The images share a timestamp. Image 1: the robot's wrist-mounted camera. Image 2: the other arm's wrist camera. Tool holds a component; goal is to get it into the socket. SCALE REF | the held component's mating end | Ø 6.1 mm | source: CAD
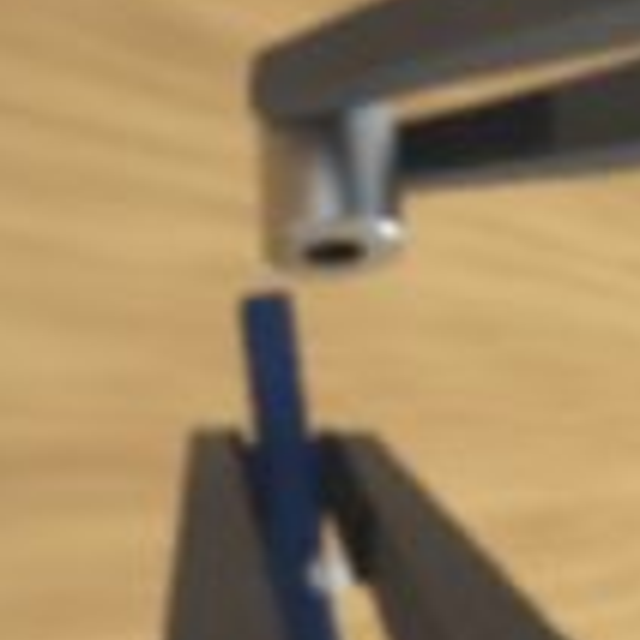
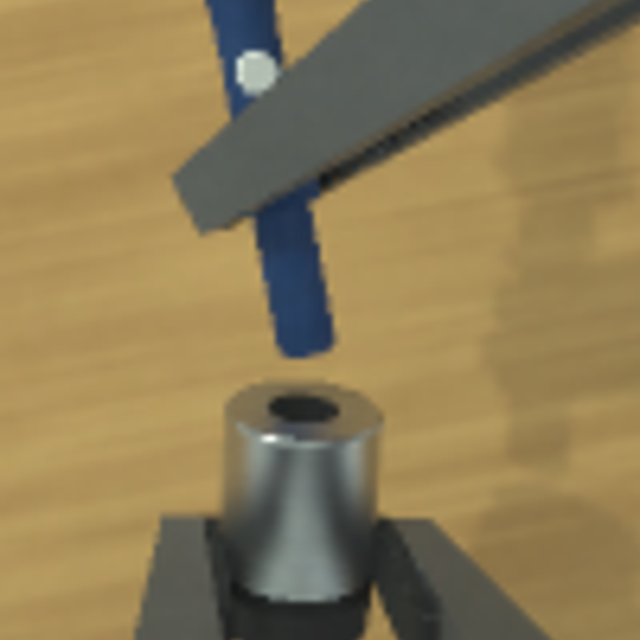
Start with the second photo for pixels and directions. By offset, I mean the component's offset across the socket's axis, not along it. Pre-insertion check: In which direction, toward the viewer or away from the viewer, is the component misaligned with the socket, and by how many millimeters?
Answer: Away from the viewer, 8.5 mm
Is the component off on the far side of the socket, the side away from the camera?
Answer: Yes
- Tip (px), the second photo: (307, 348)
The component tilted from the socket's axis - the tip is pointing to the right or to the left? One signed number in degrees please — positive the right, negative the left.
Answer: 13
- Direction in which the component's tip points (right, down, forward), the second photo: [0.21, 0.95, 0.23]
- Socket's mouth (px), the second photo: (302, 408)
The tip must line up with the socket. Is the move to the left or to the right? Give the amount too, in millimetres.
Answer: Left, 0.1 mm
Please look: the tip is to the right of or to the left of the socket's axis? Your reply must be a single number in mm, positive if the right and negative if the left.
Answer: 0.1
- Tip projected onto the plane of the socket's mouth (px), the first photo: (263, 270)
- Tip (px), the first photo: (264, 296)
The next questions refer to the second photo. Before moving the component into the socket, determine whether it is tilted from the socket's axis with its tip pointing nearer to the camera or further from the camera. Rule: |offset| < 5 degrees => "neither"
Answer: neither
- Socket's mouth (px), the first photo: (334, 253)
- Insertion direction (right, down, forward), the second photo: [-0.01, 0.95, 0.30]
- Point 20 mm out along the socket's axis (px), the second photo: (313, 212)
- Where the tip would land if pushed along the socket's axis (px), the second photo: (306, 375)
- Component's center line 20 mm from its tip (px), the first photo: (287, 481)
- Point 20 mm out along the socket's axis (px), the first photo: (348, 434)
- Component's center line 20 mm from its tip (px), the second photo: (271, 161)
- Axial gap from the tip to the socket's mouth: 3.1 mm
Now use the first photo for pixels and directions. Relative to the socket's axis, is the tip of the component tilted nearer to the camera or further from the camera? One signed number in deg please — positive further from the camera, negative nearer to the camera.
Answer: -13
